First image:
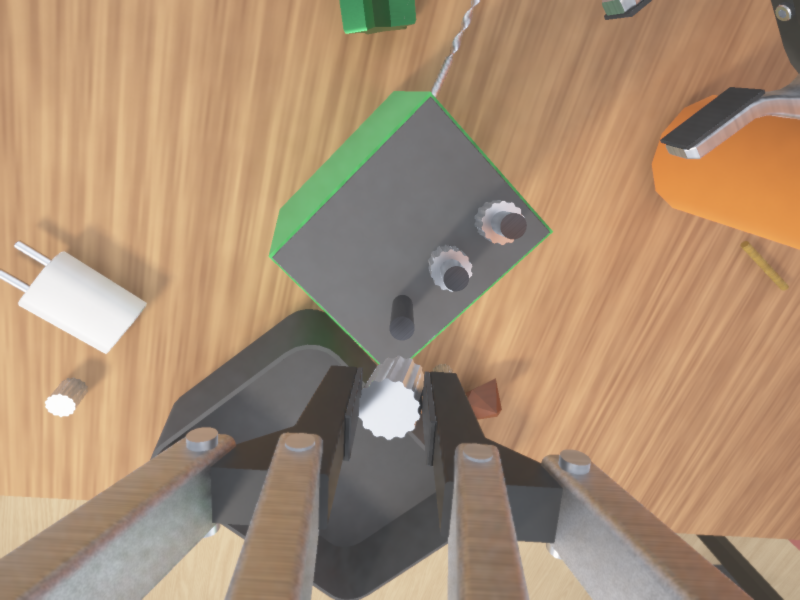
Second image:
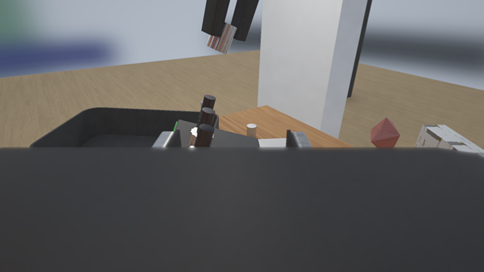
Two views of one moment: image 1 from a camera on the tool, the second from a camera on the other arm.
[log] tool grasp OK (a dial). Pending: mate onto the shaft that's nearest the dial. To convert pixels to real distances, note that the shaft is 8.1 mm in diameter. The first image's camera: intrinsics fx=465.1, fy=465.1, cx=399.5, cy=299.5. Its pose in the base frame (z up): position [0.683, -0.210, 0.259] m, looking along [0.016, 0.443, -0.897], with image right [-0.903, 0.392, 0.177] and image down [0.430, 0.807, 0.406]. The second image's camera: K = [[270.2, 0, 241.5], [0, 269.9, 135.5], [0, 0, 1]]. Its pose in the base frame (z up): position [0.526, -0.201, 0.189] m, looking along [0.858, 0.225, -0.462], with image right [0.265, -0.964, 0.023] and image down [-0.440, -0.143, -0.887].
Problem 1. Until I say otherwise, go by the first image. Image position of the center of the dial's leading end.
[399, 382]
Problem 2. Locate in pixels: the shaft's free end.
[401, 328]
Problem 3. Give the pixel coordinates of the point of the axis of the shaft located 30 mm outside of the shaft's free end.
[401, 361]
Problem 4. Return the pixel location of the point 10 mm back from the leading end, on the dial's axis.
[393, 397]
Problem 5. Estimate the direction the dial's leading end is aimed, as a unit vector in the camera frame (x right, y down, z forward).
[0.16, -0.19, 0.97]
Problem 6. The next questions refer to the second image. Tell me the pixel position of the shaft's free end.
[210, 97]
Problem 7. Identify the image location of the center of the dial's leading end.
[216, 49]
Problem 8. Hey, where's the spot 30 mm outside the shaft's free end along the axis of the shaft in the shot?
[221, 53]
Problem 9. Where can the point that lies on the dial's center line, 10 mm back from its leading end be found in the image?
[222, 33]
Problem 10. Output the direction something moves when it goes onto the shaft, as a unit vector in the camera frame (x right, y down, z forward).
[-0.29, 0.86, 0.43]
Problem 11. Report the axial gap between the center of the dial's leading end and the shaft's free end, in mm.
30.6
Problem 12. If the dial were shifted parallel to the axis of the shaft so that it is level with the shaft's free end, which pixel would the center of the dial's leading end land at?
[204, 93]
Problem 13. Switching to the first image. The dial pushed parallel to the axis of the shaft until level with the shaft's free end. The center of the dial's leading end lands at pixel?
[400, 345]
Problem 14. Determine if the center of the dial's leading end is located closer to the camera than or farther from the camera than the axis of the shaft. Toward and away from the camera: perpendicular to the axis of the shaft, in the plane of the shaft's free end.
Farther
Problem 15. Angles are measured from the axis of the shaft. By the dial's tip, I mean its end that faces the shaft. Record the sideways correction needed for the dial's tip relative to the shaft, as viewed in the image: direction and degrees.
Left, 9°
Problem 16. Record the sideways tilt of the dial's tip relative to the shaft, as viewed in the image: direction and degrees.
Right, 9°
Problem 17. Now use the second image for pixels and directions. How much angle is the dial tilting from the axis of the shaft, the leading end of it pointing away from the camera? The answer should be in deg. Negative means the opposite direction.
-5
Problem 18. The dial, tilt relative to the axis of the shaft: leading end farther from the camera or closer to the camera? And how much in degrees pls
5 degrees closer
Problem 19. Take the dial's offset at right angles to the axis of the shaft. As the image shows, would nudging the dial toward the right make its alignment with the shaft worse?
No
